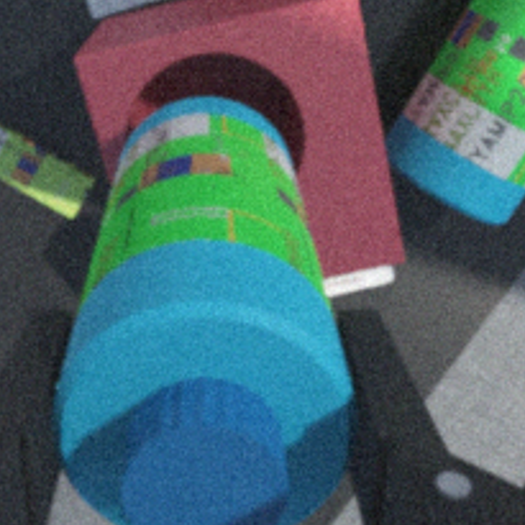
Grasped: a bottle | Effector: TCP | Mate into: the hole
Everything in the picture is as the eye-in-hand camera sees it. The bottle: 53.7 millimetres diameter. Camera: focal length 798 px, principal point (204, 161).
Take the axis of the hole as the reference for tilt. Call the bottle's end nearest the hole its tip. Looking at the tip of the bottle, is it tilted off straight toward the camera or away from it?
Toward
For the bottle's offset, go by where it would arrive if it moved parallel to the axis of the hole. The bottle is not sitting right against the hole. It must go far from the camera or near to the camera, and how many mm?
Near to the camera, by 10.9 mm.
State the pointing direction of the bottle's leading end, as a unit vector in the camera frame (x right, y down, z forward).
[0.00, -0.36, 0.93]
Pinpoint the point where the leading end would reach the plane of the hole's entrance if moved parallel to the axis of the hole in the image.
(205, 175)
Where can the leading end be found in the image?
(205, 178)
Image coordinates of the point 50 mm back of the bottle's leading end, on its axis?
(205, 254)
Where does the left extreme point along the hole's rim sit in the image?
(125, 143)
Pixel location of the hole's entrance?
(215, 141)
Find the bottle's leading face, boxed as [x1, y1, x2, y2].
[126, 102, 284, 249]
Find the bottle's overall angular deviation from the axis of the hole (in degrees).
3°
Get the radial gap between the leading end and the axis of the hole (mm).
11.4 mm
